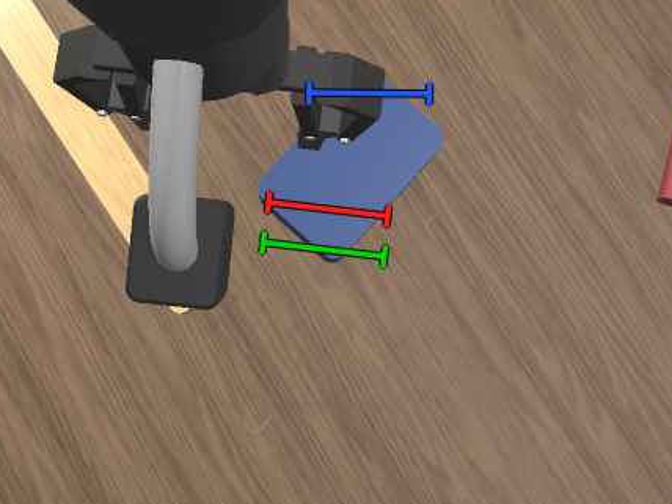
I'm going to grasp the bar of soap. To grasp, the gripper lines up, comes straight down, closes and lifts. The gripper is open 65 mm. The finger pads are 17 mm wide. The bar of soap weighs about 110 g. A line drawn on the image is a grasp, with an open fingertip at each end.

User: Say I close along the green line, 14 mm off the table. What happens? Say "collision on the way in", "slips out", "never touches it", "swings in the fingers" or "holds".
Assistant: slips out
